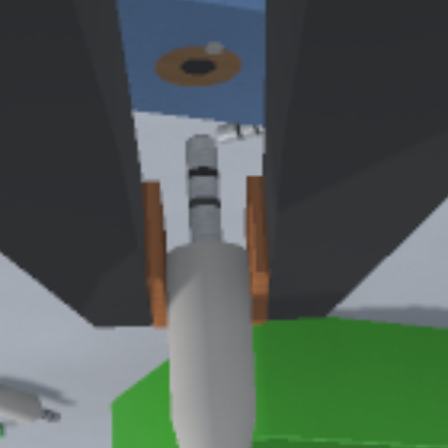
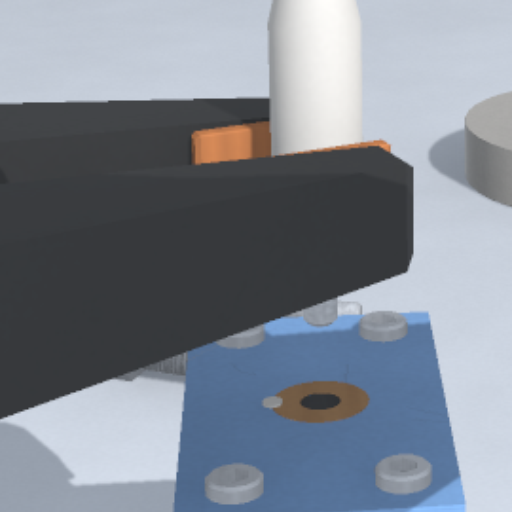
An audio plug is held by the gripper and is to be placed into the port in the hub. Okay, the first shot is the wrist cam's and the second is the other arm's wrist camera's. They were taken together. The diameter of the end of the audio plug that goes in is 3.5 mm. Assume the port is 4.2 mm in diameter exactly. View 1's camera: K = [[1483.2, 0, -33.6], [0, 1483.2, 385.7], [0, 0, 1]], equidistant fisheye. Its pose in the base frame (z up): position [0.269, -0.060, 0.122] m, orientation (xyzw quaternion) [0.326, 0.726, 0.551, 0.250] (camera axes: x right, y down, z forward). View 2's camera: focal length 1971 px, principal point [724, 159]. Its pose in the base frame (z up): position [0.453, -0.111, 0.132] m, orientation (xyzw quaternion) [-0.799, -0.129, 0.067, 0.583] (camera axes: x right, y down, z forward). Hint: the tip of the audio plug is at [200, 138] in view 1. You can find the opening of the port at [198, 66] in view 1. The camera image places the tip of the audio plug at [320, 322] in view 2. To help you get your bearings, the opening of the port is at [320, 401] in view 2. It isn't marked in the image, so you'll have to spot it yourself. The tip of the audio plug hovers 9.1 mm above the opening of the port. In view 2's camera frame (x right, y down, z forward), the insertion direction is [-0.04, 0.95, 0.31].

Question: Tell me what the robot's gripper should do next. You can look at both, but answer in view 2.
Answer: It's lined up and straight, so guide it straight in.
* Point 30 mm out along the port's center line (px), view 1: [212, 316]
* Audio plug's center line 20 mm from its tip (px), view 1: [209, 308]
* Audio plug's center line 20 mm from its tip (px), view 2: [316, 137]
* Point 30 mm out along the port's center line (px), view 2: [314, 128]
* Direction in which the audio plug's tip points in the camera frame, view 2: [-0.05, 0.95, 0.31]
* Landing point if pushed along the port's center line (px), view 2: [322, 402]
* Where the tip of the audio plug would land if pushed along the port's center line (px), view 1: [196, 67]
